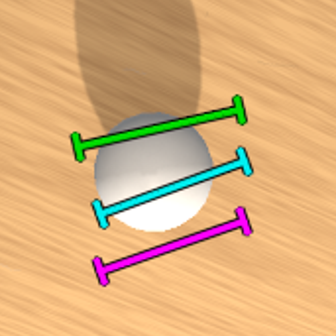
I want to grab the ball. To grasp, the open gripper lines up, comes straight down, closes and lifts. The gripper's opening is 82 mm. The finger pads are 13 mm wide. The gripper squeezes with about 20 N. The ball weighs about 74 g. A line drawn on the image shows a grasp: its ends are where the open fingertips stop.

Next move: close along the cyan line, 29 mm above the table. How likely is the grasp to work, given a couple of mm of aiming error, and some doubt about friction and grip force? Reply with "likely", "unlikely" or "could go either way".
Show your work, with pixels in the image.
Open fingertips: [100, 214] and [244, 161]
Way in: clear.
The fingers overlap it by 32 mm from their tips.
Width at the pads: 58 mm
Once gripped, the pads press on it about 20° from head-on.
Weight: about 74 g
Center of mass: [153, 171], 13 mm horizontally from the middle of where it's gripped
The pads can hold that.
Answer: likely
